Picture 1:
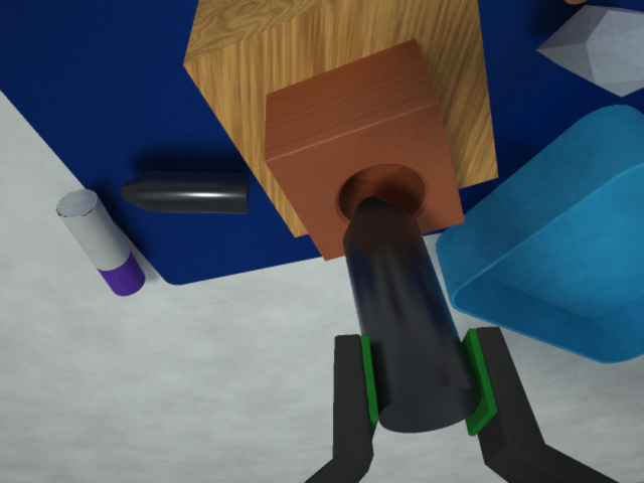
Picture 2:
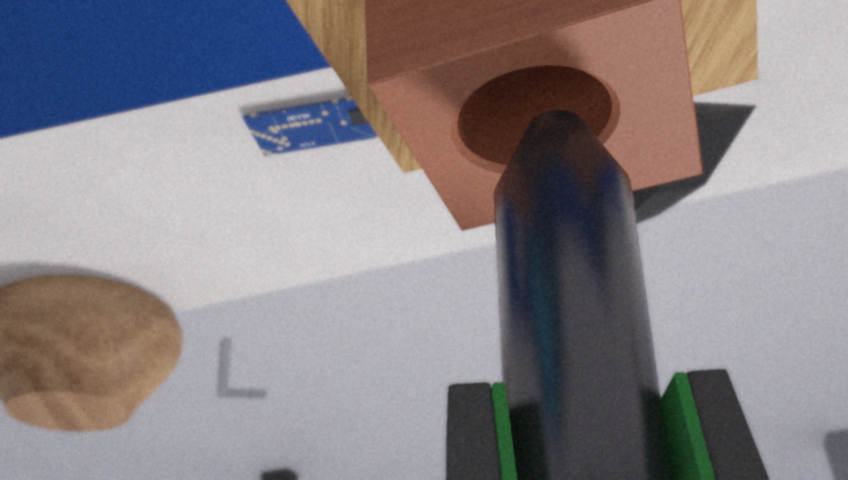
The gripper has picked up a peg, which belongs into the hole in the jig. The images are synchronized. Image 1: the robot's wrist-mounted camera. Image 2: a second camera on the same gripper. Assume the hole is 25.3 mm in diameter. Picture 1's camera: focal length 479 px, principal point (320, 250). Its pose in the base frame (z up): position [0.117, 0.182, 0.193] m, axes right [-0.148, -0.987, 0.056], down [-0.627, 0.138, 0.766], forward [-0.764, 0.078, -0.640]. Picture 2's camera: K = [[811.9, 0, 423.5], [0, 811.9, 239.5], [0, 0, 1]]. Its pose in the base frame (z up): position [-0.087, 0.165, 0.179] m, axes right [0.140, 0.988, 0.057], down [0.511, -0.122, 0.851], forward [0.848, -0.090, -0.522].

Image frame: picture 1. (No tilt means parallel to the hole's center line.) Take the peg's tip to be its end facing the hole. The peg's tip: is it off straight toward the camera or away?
Away, by 2°.

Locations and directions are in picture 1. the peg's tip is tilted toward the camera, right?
no

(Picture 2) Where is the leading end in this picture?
(555, 126)

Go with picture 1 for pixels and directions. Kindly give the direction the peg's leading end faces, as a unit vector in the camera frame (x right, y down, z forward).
[-0.12, -0.73, 0.68]

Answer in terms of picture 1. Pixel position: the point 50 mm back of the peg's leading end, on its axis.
(415, 360)

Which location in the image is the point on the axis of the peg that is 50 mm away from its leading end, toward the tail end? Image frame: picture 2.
(583, 435)

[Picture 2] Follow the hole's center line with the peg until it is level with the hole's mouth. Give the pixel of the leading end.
(554, 120)

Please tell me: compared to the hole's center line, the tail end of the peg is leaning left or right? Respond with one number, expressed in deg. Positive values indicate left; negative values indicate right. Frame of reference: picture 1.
-4

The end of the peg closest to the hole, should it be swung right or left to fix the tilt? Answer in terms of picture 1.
It should be swung right.

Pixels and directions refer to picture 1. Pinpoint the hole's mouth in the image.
(382, 200)

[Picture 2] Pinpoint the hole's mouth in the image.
(535, 124)

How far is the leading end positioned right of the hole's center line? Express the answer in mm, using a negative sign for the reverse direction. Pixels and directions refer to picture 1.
-3.2

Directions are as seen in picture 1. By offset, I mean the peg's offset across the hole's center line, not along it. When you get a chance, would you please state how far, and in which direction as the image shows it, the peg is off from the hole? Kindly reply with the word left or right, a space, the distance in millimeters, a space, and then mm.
left 3.2 mm

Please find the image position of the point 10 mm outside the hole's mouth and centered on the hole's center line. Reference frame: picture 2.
(543, 174)

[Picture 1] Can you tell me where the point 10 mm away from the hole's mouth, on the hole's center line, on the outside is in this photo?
(387, 226)

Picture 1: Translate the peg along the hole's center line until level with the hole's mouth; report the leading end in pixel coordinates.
(371, 203)

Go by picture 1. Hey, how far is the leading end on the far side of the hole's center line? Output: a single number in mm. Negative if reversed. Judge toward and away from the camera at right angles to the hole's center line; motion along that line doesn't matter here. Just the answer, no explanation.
+0.4

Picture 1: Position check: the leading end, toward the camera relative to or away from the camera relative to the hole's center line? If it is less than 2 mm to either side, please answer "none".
none

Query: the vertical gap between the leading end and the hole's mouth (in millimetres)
1.4 mm

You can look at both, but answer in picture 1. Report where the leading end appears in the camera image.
(372, 207)
